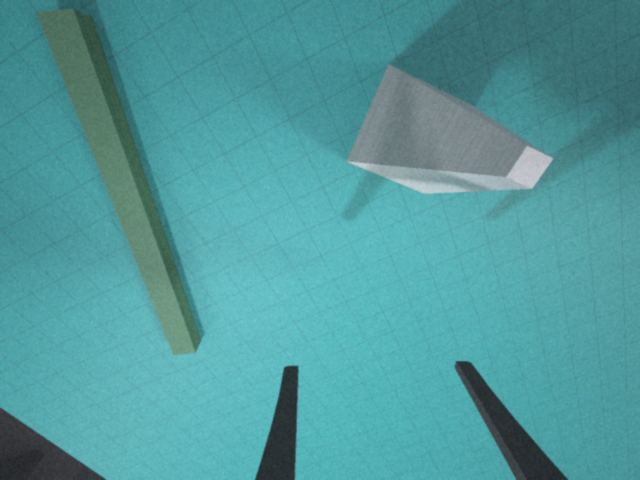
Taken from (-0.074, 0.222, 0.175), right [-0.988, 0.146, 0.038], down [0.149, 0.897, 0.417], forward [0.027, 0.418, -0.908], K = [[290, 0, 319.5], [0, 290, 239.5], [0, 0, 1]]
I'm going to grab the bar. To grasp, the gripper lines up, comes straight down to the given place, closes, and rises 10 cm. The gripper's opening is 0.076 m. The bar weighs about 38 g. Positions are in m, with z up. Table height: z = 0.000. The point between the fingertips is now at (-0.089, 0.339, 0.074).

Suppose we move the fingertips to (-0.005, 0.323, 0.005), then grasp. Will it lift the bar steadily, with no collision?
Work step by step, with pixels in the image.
Open fingertips: (176, 284) and (288, 283)
Their height above the table: 0.005 m
Way in: a finger hits the bar at (172, 293).
Answer: No
